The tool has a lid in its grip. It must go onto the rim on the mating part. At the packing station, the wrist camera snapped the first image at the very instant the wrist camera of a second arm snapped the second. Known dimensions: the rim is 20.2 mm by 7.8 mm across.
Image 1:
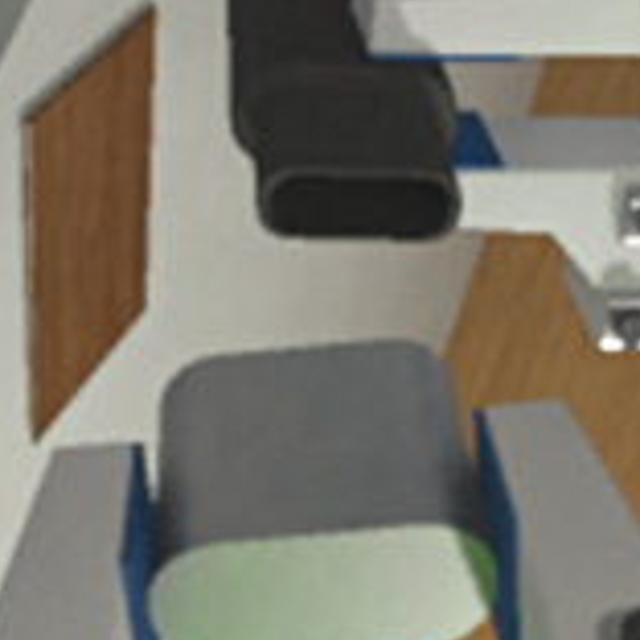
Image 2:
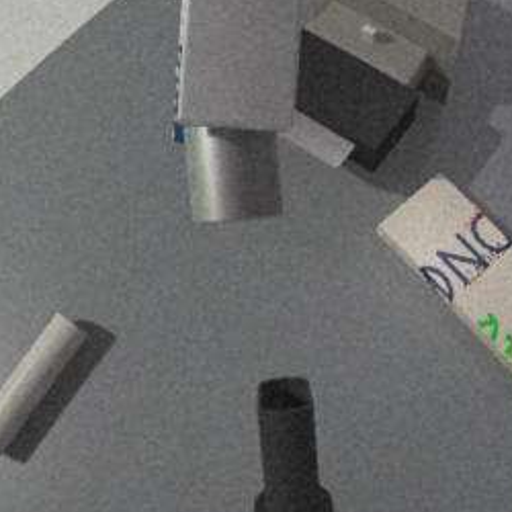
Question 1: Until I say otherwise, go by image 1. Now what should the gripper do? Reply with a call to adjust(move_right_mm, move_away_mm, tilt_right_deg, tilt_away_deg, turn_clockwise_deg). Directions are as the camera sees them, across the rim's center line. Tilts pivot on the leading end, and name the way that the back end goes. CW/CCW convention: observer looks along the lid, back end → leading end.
adjust(7.0, -3.6, 0, 0, 8)
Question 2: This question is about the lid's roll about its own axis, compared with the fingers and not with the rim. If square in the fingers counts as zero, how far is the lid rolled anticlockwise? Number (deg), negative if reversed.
0
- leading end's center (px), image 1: (306, 404)
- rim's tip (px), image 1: (360, 206)
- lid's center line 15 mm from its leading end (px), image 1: (317, 522)
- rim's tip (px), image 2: (284, 393)
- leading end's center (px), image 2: (235, 219)
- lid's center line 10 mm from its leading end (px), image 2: (229, 152)
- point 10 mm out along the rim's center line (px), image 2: (278, 325)
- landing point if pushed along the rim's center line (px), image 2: (251, 385)
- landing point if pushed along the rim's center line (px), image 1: (292, 248)
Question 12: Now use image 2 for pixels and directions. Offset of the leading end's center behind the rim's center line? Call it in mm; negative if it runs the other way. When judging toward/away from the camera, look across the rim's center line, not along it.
6.3
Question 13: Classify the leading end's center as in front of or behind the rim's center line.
behind
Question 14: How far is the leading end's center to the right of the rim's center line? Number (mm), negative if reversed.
-4.7
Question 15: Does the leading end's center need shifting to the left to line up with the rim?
no
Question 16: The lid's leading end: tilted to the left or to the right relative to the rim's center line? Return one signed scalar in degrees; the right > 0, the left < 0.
0
